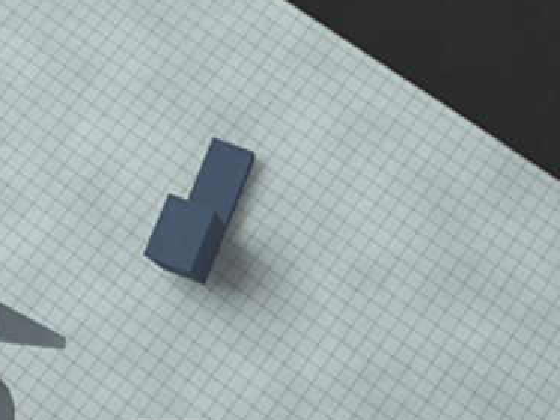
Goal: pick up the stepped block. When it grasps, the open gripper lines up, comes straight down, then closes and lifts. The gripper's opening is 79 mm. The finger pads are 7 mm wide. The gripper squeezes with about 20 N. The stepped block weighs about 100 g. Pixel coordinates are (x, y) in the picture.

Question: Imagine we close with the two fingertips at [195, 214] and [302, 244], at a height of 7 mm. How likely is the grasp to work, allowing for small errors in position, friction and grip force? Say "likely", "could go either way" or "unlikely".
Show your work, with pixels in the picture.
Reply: Way in: a finger hits the stepped block at [172, 197].
Answer: unlikely
